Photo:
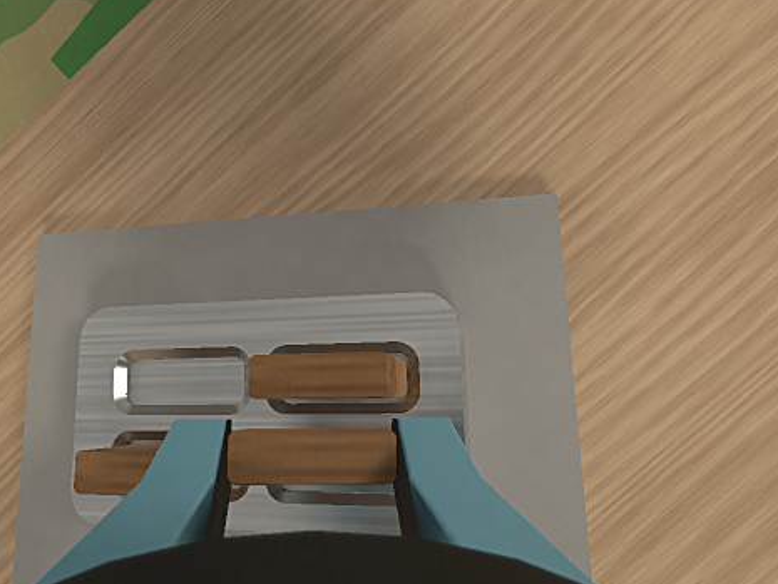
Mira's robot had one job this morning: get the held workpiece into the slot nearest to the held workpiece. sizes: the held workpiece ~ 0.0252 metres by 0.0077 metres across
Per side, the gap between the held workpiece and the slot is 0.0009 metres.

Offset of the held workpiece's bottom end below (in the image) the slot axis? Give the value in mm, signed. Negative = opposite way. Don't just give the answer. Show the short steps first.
Leading end at [312, 451], slot at [342, 467]
Gap along the axis ≈ 14.4 mm
Pushed straight in, it lands at [332, 446]
Its miss has a component of 21.1 px toward the top of the picture
Scale that way ≈ 5.46 px/mm
Offset = 21.1 / 5.46 = 3.9 mm
Answer: -3.9

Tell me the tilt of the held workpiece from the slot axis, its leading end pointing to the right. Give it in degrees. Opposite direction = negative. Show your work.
Leading end at [312, 451]
20 mm back along its center line: [312, 456]
If it were straight, that would be at [275, 459]
The difference has a component of 35.0 px to the right
At about 6.41 px/mm, that's 35.0 / 6.41 = 5.5 mm
Its back end leans asin(5.5 / 20) = 16° that way, so its leading end points to the left
Answer: -16

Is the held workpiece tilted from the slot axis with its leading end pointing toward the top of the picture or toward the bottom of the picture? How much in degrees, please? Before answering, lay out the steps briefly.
Leading end at [312, 451]
20 mm back along its center line: [312, 456]
If it were straight, that would be at [275, 459]
The difference has a component of 3.4 px toward the top of the picture
At about 7.02 px/mm, that's 3.4 / 7.02 = 0.5 mm
Its back end leans asin(0.5 / 20) = 1° that way, so its leading end points toward the bottom of the picture
Answer: down, 1°

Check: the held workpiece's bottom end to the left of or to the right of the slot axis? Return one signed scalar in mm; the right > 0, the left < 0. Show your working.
Leading end at [312, 451], slot at [342, 467]
Gap along the axis ≈ 14.4 mm
Pushed straight in, it lands at [332, 446]
Its miss has a component of 9.6 px to the left
Scale that way ≈ 5.08 px/mm
Offset = 9.6 / 5.08 = 1.9 mm
Answer: -1.9

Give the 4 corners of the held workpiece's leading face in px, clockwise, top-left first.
[240, 428], [383, 427], [385, 473], [239, 474]

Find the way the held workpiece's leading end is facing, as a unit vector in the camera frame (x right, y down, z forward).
[0.00, 0.25, 0.97]

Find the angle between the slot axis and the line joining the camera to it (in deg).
14°

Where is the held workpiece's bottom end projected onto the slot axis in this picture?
[322, 474]
